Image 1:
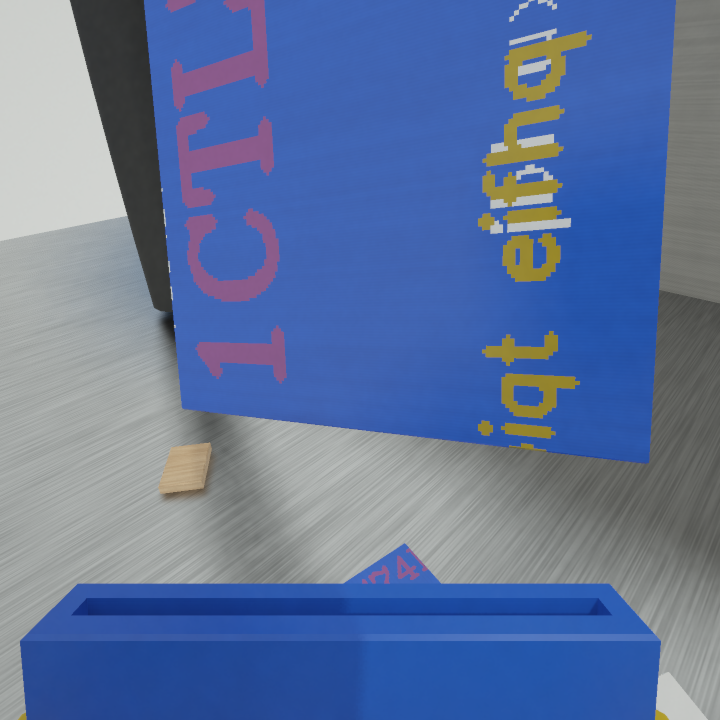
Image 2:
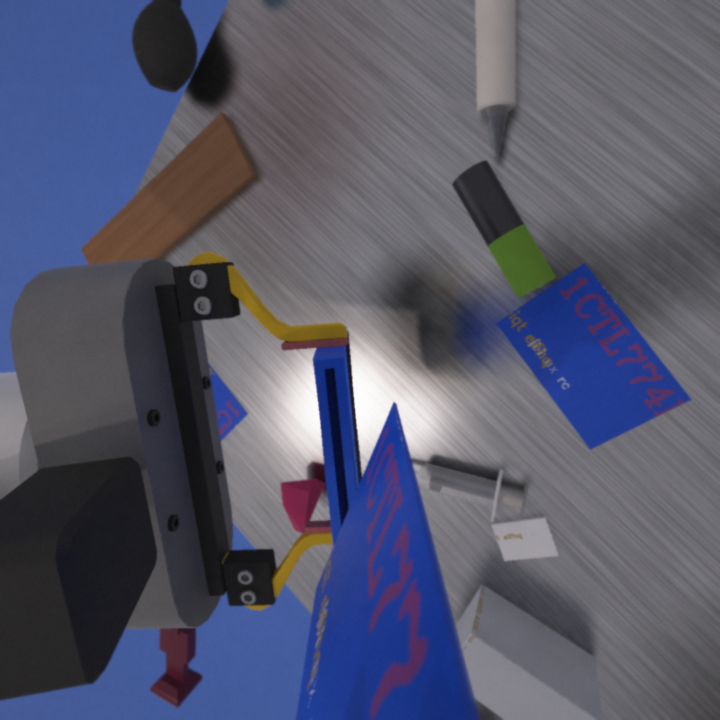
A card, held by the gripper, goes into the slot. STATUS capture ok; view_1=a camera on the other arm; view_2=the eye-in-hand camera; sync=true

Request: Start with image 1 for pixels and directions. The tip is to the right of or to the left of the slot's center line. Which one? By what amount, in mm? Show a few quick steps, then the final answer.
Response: Tip at (361, 429), slot at (342, 606)
Gap along the axis ≈ 18.1 mm
Pushed straight in, it lands at (361, 582)
Its miss has a component of 18.9 px to the right
Scale that way ≈ 9.03 px/mm
Offset = 18.9 / 9.03 = 2.1 mm
Final answer: Right, 2.1 mm

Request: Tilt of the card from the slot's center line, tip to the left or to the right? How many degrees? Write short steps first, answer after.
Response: Tip at (361, 429)
30 mm back along its center line: (350, 144)
If it were straight, that would be at (361, 147)
The difference has a component of 10.5 px to the left
At about 9.73 px/mm, that's 10.5 / 9.73 = 1.1 mm
Its back end leans asin(1.1 / 30) = 2° that way, so its tip points to the right
Final answer: Right, 2°

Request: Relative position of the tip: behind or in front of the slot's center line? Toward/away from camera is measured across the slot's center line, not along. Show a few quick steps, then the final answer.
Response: Image 1: tip at (361, 429), slot at (342, 606)
Image 2: tip at (354, 498), slot at (339, 461)
Let g be the gap along the axis, d the offset away from image 1's camera, and s the offset to the right in image 1
s ≈ 2.1 mm
In image 1 it looks 17.1 mm out along the axis: 0.81 g + 0.58 d - 0.01 s = 17.1
In image 2 it looks 4.3 mm across the axis (right is positive): 0.99 d + 0.15 s = 4.3
Solving: g = 18.3 mm, d = 4.0 mm
Final answer: Behind

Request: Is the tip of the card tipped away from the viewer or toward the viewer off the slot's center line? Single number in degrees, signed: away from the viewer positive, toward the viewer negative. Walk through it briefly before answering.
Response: If it were straight, the card would be seen about 74° from end-on
It's seen about 72° from end-on
Its back end leans 74 - 72 = 2° toward the viewer, so its tip points away from the viewer
Final answer: 2

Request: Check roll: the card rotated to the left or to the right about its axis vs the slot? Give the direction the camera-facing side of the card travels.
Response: Left

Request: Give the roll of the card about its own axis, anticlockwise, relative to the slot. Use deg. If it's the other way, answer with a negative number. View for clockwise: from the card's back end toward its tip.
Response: -26
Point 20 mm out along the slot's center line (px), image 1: (341, 422)
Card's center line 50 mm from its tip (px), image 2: (347, 669)
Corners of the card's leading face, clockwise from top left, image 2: (391, 406), (394, 407), (321, 584), (317, 583)
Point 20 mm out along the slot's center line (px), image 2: (337, 496)
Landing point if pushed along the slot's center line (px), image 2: (353, 466)

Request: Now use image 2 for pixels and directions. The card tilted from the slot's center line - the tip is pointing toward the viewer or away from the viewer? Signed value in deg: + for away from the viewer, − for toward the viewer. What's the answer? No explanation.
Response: 2

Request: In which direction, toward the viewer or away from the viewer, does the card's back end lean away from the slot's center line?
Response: Toward
